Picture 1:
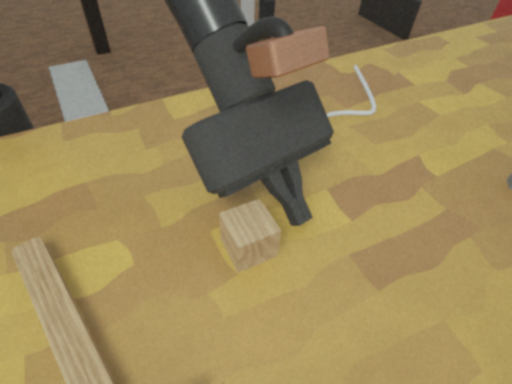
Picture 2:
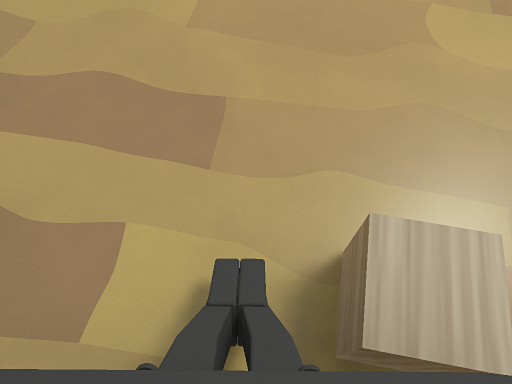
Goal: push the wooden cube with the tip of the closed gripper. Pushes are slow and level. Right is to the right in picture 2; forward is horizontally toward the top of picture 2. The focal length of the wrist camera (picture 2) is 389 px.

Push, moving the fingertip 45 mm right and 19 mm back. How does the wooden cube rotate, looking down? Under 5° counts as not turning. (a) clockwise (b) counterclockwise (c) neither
b
